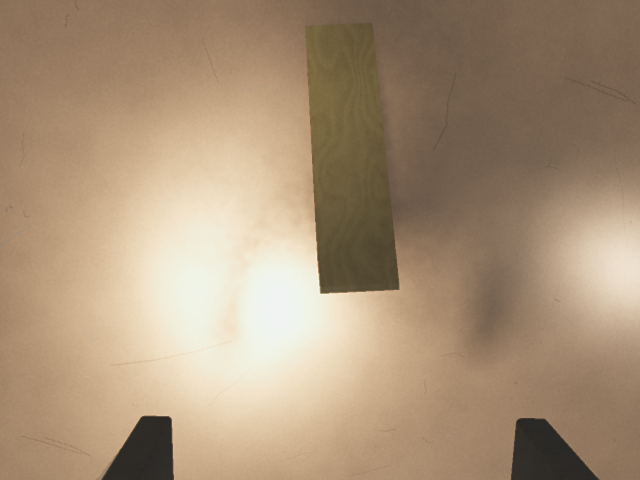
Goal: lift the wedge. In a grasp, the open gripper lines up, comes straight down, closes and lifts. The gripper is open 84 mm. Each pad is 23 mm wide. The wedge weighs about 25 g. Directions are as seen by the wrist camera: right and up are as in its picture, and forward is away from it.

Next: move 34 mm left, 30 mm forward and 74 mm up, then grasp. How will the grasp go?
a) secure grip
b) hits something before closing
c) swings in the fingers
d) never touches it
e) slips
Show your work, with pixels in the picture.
Open fingertips: (88, 179) and (363, 184)
Their height above the table: 22 mm
Way in: a finger hits the wedge at (390, 231).
Answer: b

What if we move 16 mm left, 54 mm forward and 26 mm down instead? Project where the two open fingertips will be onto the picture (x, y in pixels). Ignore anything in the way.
(173, 471) and (410, 472)

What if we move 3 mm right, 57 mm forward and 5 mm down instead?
(226, 409) and (460, 410)

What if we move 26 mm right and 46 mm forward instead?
(289, 404) and (536, 405)

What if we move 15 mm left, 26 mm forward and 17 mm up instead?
(147, 367) and (428, 370)

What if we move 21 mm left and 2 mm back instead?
(84, 466) and (427, 467)
